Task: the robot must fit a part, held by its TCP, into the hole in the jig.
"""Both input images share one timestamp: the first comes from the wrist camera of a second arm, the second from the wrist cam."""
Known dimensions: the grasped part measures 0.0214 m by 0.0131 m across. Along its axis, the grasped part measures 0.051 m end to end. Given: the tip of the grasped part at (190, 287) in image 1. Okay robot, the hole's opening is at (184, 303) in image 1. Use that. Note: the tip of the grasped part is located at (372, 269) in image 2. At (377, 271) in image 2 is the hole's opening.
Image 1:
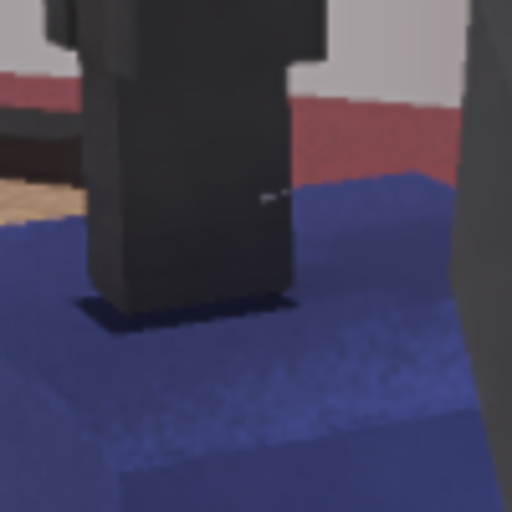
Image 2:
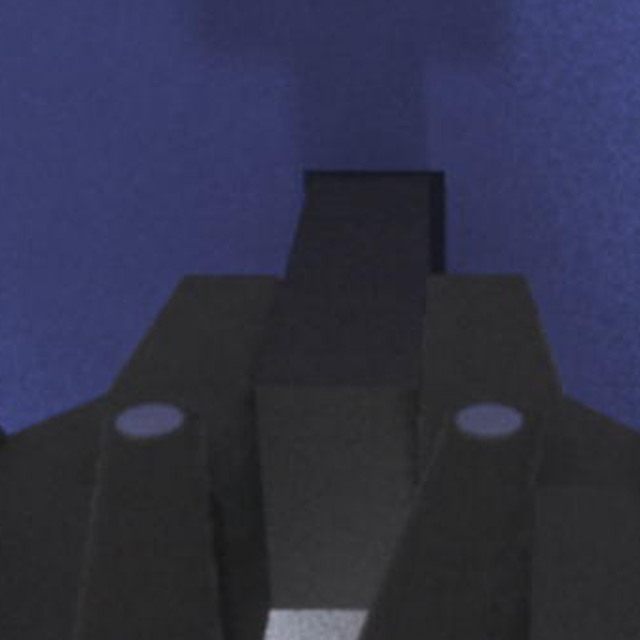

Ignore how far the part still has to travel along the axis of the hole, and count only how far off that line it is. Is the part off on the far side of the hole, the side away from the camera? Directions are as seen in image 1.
Yes

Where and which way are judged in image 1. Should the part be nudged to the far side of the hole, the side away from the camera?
No
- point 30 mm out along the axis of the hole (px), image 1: (176, 57)
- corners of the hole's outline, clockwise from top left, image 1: (68, 300), (249, 273), (303, 307), (112, 336)
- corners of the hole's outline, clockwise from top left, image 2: (303, 170), (445, 170), (446, 366), (313, 366)
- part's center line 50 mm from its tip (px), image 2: (343, 500)
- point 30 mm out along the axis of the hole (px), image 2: (361, 389)
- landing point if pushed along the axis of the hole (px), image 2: (372, 263)
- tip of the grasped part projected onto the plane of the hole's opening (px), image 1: (191, 301)
